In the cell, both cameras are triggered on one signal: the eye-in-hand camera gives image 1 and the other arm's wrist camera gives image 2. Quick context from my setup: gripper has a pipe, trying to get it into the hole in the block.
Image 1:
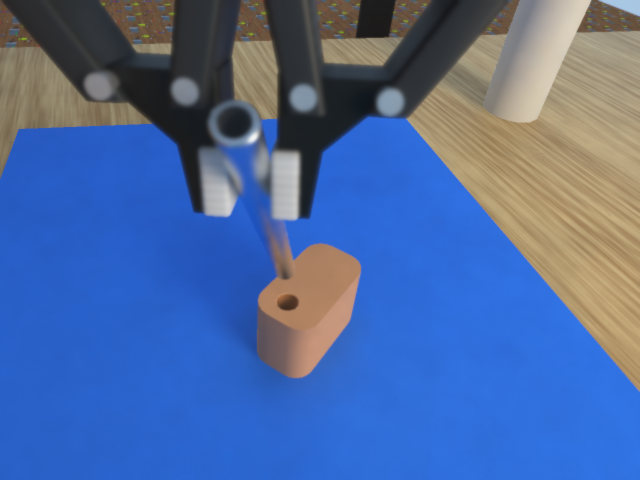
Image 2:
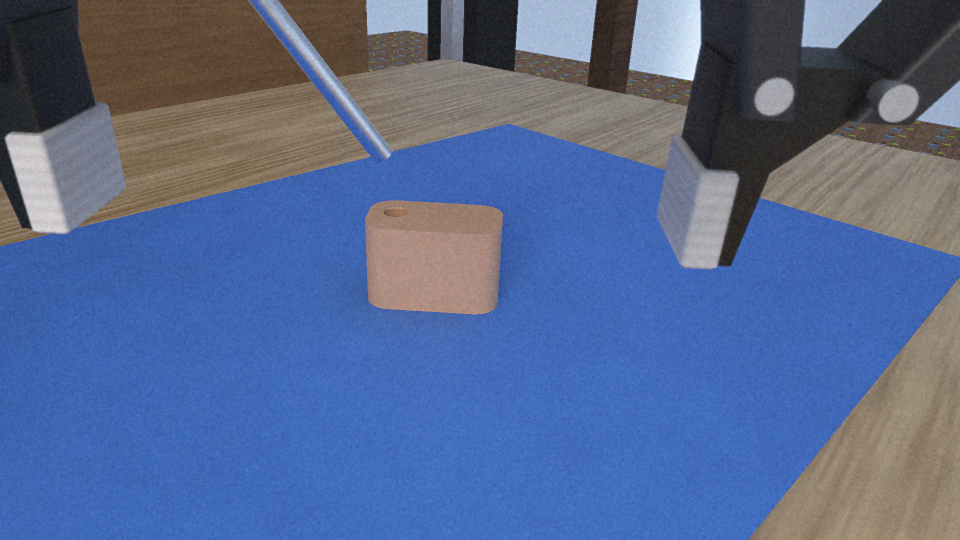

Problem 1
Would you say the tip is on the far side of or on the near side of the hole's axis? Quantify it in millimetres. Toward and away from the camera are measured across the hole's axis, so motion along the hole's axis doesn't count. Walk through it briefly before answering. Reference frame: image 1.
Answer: Image 1: tip at [285, 269], hole at [287, 301]
Image 2: tip at [383, 156], hole at [395, 212]
Let g be the gap along the axis, d the offset away from image 1's camera, and s the offset to the right in image 1
s ≈ -2.1 mm
In image 1 it looks 12.8 mm out along the axis: 0.66 g + 0.75 d + 0.01 s = 12.8
In image 2 it looks -4.3 mm across the axis (right is positive): 0.92 d + 0.38 s = -4.3
Solving: g = 23.8 mm, d = -3.8 mm
Answer: near side, 3.8 mm

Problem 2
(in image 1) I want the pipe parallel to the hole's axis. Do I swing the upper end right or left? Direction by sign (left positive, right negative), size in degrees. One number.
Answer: -4

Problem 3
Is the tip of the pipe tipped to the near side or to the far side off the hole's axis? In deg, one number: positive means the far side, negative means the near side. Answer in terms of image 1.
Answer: 35
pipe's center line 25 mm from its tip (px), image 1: [280, 256]
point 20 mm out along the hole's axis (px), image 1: [290, 270]
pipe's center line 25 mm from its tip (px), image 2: [345, 106]
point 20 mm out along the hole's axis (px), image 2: [394, 165]
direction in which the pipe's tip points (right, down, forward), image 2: [0.50, 0.65, 0.57]
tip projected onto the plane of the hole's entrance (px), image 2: [385, 211]
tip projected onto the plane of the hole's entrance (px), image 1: [282, 308]

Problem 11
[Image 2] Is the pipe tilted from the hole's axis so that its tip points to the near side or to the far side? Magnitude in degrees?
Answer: far side, 10°
